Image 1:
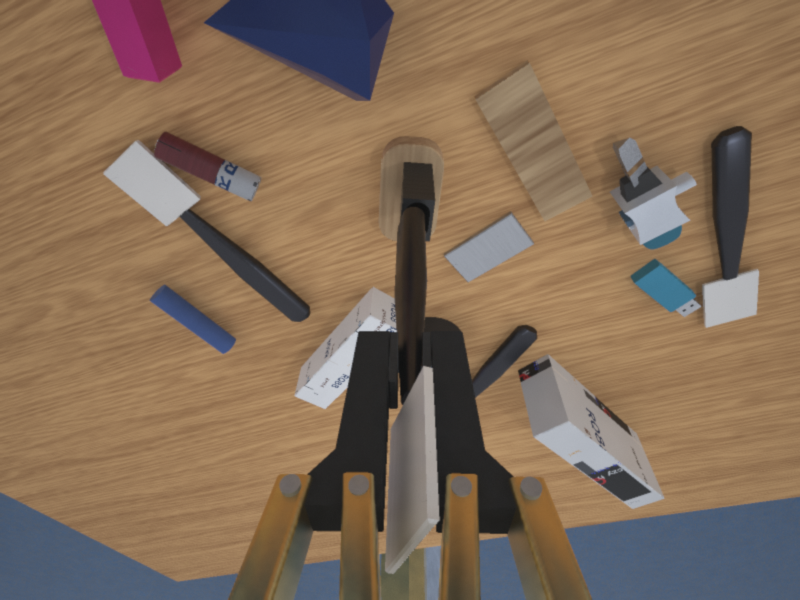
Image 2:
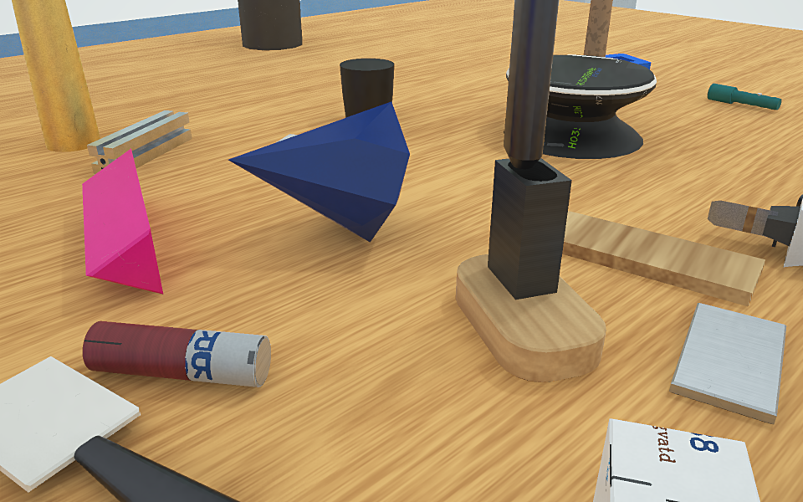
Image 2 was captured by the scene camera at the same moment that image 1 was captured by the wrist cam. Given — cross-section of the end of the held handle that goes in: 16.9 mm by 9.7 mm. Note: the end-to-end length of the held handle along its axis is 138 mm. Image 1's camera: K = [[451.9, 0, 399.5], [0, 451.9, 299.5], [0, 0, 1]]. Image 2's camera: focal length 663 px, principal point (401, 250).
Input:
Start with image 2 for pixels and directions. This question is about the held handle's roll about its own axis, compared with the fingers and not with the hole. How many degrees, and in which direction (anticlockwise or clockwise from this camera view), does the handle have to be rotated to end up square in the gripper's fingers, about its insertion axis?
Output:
18°, anticlockwise
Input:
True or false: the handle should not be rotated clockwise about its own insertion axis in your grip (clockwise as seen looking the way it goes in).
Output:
True
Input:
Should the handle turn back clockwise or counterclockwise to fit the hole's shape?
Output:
counterclockwise
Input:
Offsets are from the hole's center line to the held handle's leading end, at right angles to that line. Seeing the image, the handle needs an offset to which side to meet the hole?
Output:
The right
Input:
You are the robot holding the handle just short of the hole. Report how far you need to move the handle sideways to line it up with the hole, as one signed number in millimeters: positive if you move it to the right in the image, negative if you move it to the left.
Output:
+3.3 mm
